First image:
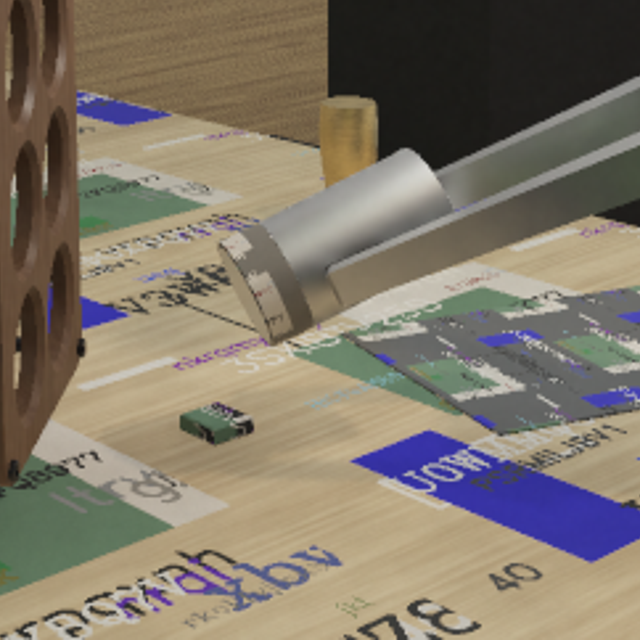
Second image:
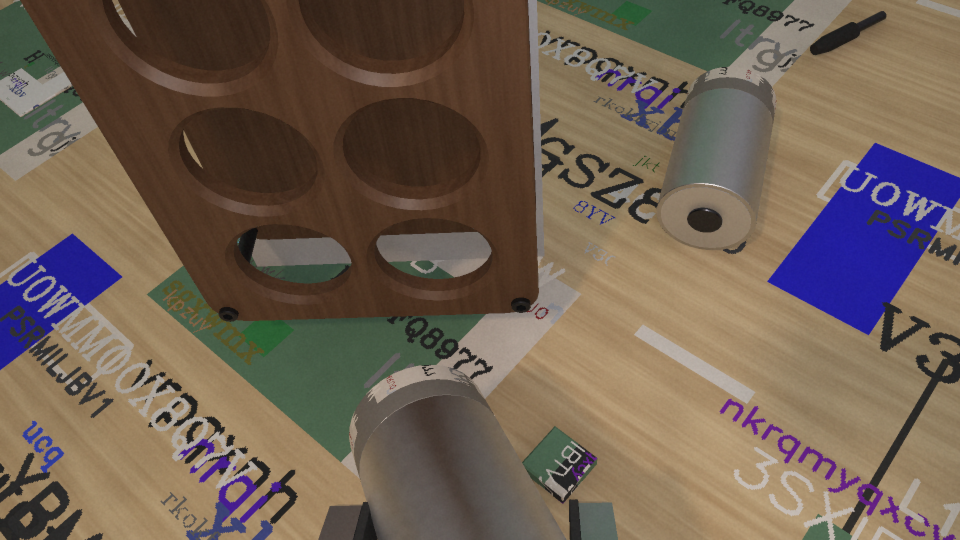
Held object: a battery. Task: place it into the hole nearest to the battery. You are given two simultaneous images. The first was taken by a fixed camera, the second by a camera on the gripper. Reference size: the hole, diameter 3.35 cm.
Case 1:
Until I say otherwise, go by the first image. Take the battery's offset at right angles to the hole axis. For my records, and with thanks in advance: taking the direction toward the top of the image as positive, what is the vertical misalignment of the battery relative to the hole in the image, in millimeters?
+5.7 mm
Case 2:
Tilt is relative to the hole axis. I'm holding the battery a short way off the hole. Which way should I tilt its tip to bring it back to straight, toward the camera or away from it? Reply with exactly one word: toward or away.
away
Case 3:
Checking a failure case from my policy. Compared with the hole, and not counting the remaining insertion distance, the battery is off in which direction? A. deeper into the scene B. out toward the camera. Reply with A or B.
B
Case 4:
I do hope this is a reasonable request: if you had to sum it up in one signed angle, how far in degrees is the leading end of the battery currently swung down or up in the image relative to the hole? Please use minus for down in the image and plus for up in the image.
-29°
